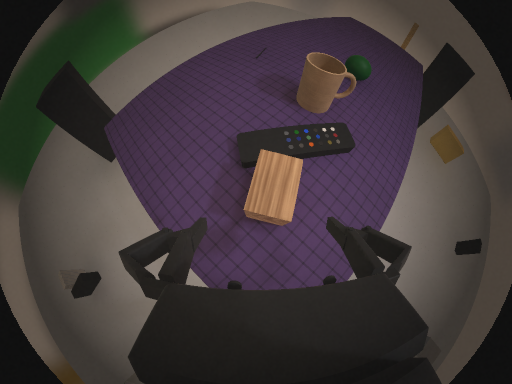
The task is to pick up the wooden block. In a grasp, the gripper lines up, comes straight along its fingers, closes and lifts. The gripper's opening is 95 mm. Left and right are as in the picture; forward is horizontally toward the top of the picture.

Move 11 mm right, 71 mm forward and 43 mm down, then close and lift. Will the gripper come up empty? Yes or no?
No
